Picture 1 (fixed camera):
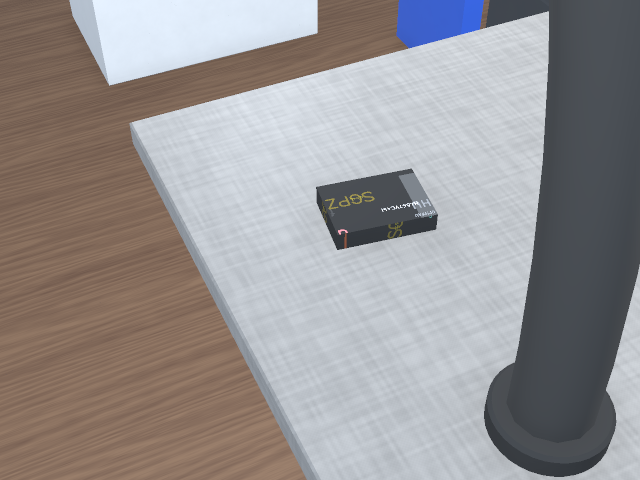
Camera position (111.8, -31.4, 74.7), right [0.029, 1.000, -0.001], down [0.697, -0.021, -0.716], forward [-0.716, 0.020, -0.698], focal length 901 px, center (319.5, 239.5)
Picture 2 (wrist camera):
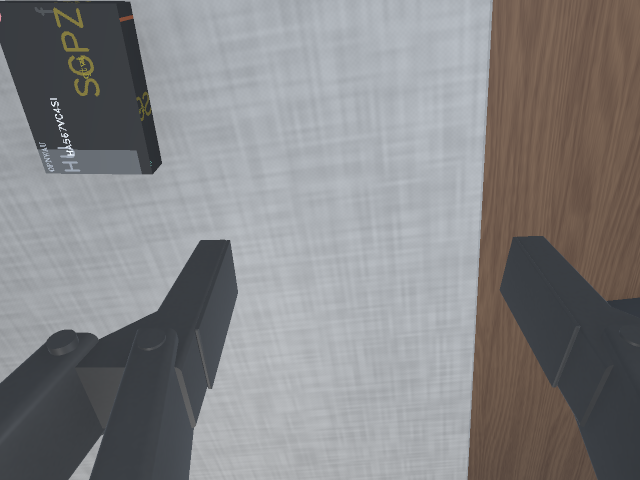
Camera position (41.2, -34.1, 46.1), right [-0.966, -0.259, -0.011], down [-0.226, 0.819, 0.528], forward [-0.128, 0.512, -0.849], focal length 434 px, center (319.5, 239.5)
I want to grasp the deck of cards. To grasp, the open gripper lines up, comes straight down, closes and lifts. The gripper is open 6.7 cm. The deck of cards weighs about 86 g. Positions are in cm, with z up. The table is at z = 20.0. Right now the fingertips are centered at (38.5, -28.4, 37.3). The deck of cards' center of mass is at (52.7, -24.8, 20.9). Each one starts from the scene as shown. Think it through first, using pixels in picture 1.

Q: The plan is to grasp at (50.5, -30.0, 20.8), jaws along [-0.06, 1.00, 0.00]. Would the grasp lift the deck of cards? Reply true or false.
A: Open fingertips: (279, 196) and (353, 191)
Their height above the table: 0.8 cm
Way in: a finger hits the deck of cards at (353, 179).
Answer: false

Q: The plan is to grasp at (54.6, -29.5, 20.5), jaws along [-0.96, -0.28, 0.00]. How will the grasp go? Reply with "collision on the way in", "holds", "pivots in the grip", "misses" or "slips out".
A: Open fingertips: (311, 202) and (335, 252)
Their height above the table: 0.5 cm
Way in: a finger hits the deck of cards at (317, 190).
Answer: collision on the way in
